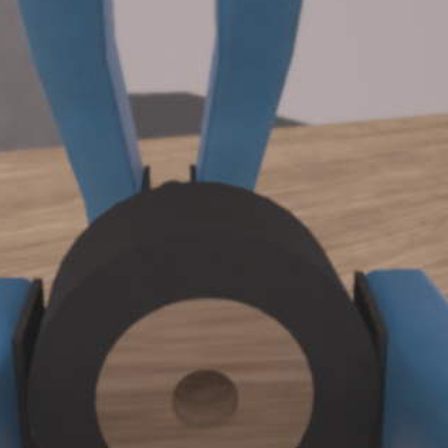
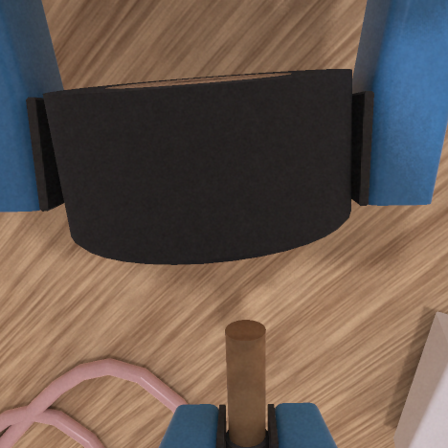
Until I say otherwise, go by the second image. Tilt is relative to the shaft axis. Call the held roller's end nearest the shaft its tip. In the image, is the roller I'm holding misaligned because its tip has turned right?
Yes
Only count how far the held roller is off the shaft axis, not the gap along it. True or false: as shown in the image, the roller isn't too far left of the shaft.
False
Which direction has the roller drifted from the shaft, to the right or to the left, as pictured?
It has drifted to the left.
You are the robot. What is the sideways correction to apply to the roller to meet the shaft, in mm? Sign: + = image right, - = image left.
+5.2 mm
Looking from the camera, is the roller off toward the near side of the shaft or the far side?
Near side
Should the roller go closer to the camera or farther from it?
Farther
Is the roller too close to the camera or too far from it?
Too close
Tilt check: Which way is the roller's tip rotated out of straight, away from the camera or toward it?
The tip is rotated 4° toward the camera.
